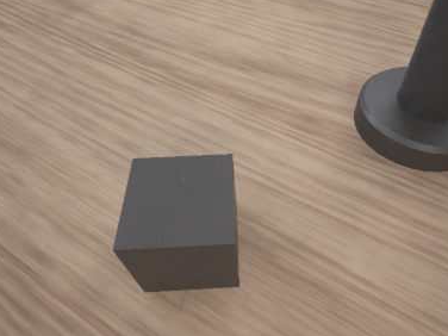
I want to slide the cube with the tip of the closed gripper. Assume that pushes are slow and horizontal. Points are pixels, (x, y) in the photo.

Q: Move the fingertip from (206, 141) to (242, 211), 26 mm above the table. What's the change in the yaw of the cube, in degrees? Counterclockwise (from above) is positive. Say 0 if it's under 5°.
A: -42
